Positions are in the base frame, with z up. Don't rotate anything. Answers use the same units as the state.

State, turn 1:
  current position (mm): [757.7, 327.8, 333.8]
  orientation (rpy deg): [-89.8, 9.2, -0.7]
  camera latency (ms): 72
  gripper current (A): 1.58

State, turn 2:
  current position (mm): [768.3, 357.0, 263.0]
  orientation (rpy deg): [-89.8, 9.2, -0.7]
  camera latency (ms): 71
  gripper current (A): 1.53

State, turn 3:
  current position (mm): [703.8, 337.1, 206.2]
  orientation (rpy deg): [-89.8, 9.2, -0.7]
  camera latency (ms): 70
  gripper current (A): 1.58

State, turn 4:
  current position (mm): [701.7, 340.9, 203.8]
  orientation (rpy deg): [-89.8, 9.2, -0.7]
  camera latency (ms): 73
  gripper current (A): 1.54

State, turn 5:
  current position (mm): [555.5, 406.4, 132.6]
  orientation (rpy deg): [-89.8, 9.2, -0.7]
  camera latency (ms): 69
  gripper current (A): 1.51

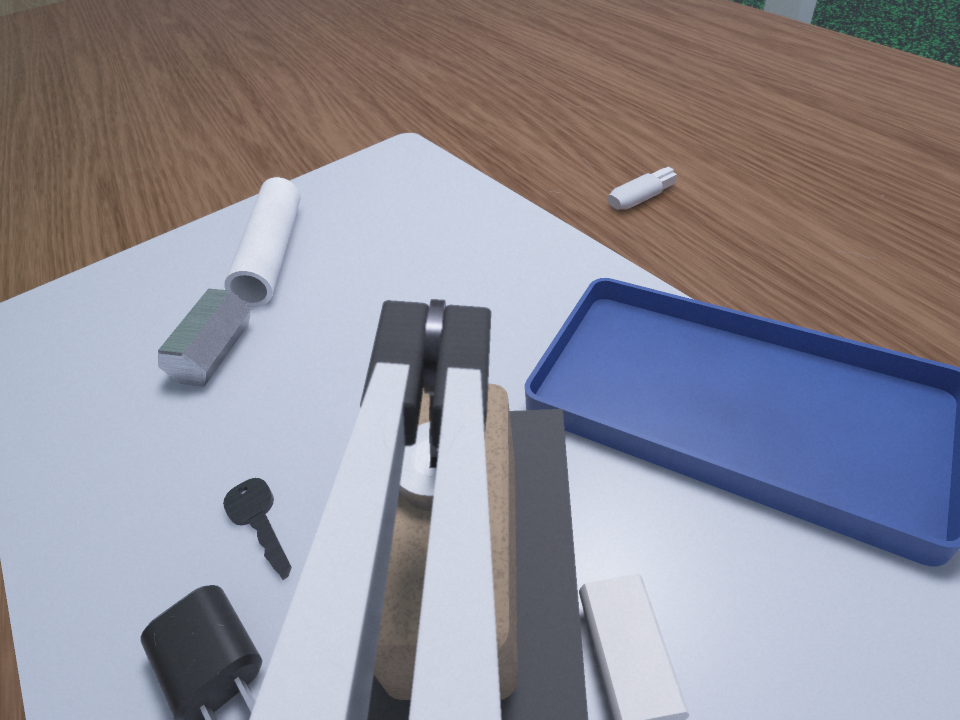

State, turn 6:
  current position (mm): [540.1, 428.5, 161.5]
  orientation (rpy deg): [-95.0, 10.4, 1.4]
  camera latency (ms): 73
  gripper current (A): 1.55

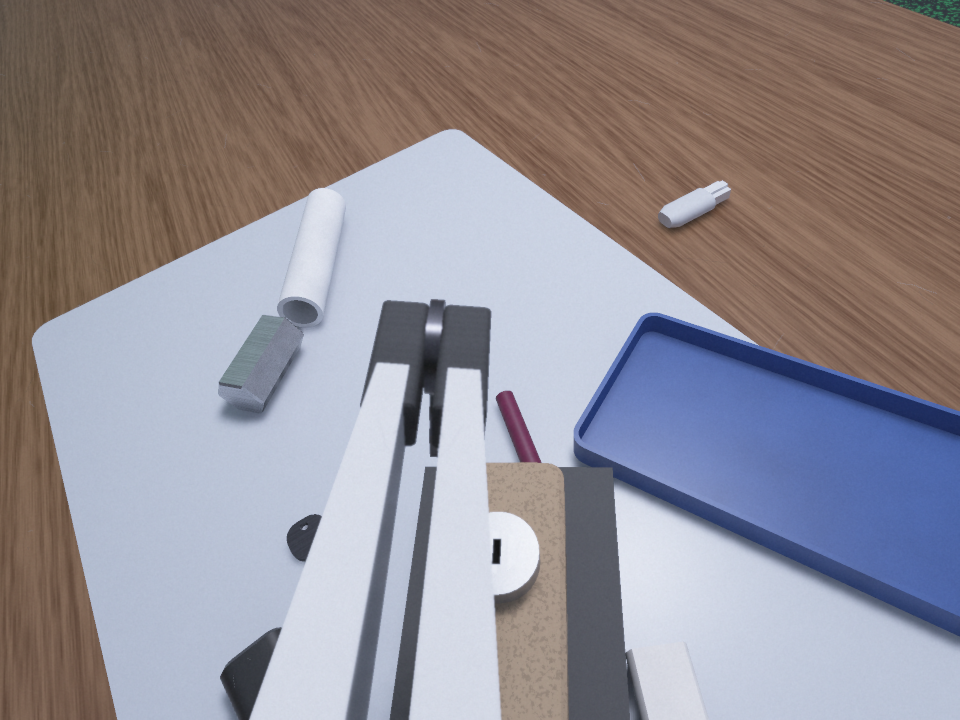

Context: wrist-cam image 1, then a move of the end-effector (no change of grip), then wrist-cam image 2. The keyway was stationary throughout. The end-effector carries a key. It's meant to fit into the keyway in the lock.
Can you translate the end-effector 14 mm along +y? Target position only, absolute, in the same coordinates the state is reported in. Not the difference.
[540.1, 442.5, 161.5]
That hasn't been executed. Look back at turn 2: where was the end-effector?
[768.3, 357.0, 263.0]
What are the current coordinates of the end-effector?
[540.1, 428.5, 161.5]
